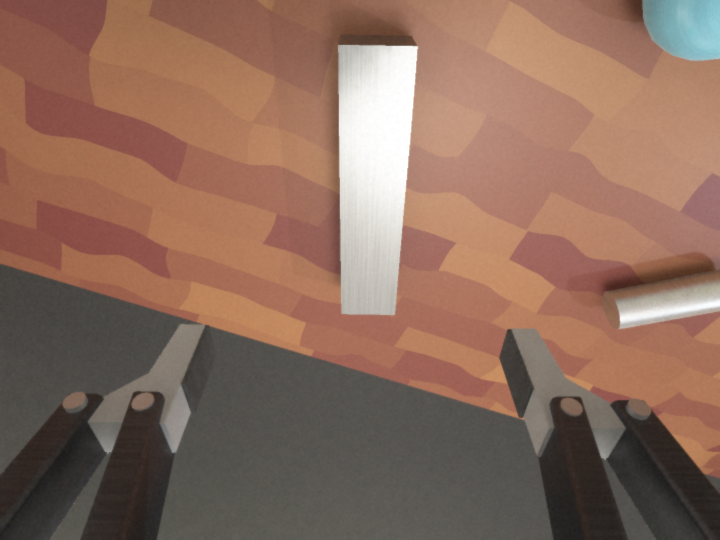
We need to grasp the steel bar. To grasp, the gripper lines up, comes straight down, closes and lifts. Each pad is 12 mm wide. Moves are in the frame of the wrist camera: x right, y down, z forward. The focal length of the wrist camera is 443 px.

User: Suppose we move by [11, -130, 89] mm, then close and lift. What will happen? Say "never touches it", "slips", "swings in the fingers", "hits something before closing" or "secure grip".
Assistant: swings in the fingers

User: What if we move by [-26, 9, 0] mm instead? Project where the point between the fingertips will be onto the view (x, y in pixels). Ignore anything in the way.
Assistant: [267, 373]

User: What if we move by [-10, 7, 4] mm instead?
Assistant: [323, 363]

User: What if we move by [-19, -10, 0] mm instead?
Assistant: [291, 305]

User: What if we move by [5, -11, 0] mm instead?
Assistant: [374, 302]

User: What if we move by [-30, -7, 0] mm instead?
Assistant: [251, 315]

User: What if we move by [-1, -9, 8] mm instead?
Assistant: [355, 307]

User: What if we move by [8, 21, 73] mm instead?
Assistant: [377, 363]

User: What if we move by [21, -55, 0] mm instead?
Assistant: [430, 148]
